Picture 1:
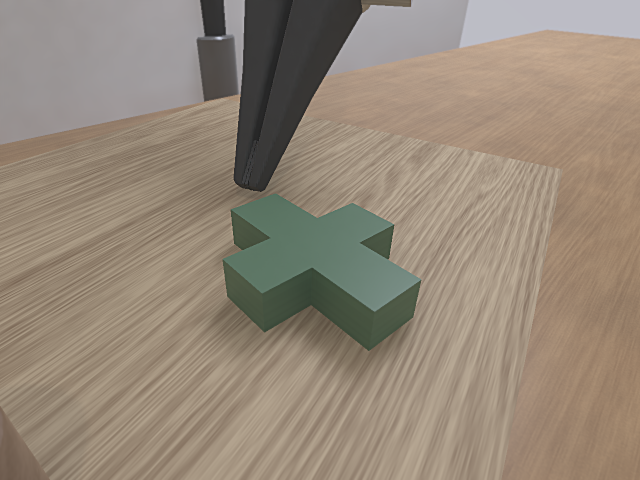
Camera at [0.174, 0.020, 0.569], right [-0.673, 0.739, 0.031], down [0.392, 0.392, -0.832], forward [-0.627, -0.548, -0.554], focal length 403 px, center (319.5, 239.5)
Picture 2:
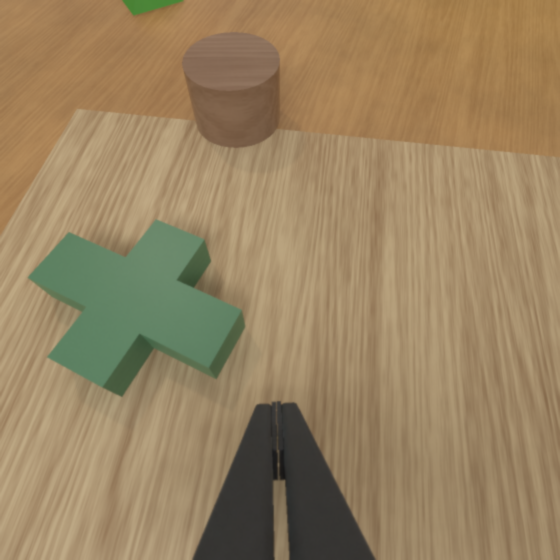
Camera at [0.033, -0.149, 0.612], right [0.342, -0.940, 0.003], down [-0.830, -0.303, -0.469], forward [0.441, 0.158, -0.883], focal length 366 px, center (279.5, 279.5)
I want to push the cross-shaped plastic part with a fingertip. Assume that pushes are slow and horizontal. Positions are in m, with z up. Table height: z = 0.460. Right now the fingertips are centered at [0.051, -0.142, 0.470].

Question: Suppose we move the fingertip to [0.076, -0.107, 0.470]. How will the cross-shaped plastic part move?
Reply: It slides, and turns counterclockwise by about 10° (seen from above).
